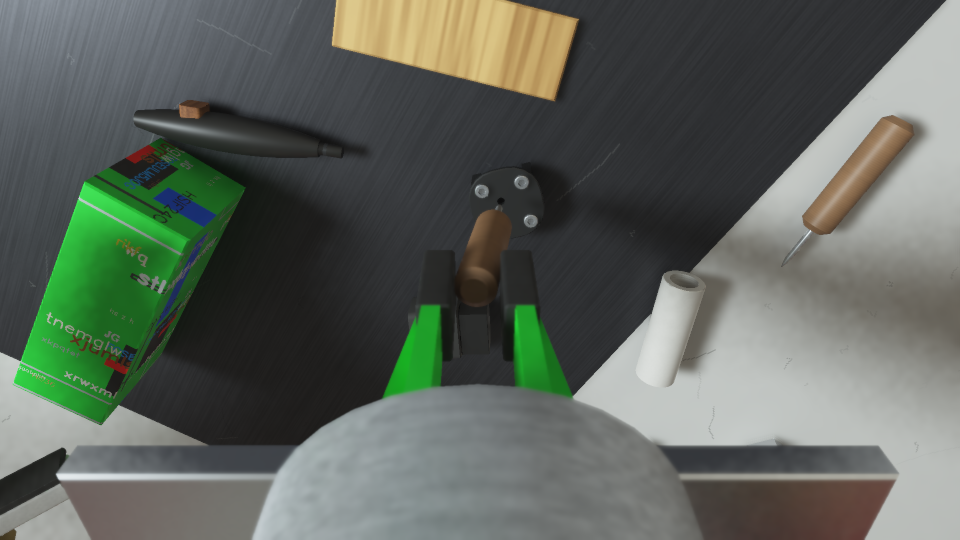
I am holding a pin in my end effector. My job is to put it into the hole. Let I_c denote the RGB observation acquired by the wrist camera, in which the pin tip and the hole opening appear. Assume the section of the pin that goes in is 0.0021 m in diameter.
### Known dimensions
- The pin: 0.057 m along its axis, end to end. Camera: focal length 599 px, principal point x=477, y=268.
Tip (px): x=500, y=205
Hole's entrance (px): x=501, y=201
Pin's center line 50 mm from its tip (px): x=478, y=277
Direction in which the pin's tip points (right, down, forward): [0.14, -0.44, 0.89]
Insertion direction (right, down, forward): [0.06, -0.49, 0.87]
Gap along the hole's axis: 9 mm
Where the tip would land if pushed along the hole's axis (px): x=500, y=194
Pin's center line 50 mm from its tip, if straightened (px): x=495, y=286
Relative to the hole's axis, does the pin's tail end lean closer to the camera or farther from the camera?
Closer
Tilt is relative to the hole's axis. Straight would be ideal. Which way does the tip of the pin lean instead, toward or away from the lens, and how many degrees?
Away from the lens, 3°
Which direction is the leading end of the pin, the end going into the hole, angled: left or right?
right
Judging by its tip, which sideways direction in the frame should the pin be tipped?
Left
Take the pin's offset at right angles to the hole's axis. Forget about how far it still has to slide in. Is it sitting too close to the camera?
Yes
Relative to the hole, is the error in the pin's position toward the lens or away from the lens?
Toward the lens
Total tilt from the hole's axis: 5°
